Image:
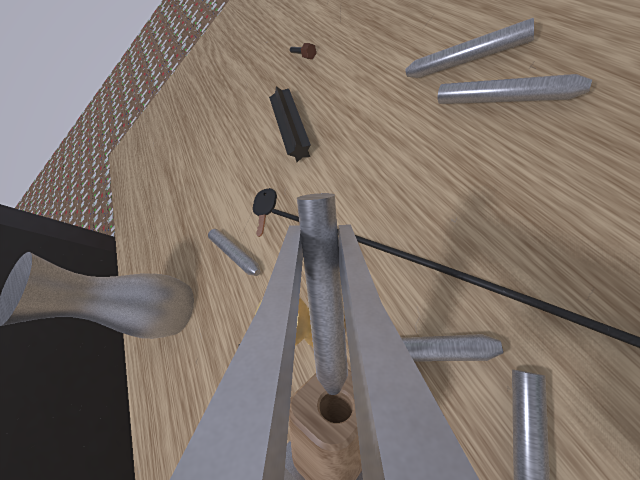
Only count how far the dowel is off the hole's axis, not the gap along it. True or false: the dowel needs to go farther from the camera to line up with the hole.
False

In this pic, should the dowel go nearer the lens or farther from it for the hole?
Nearer

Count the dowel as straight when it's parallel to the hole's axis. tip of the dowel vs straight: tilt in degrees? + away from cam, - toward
-9°

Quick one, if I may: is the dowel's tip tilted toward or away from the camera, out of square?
Toward

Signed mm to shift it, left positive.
-1.1 mm

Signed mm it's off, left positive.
1.1 mm

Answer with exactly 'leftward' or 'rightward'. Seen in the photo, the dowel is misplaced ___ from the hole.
leftward

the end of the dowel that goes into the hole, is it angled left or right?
right

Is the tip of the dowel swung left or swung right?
It's swung right.

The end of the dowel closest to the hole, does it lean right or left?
It leans right.
